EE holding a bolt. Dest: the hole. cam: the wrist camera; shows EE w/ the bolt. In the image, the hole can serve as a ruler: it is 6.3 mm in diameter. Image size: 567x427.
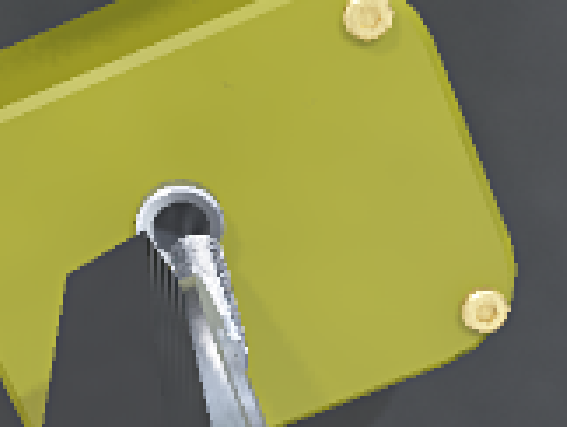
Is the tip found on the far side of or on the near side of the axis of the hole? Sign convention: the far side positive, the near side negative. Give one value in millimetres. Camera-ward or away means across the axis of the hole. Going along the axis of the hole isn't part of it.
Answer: 3

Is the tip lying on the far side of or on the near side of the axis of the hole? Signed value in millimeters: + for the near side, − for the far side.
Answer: -3

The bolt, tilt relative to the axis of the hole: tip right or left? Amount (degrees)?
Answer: 0°

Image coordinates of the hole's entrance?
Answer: x=181, y=228

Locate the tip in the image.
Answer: x=196, y=258

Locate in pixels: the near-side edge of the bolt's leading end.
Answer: x=191, y=233

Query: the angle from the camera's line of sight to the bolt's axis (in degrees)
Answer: 23°

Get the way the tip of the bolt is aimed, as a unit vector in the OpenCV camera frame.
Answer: [0.01, -0.27, 0.96]

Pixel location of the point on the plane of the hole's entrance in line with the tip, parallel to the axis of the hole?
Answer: x=195, y=254
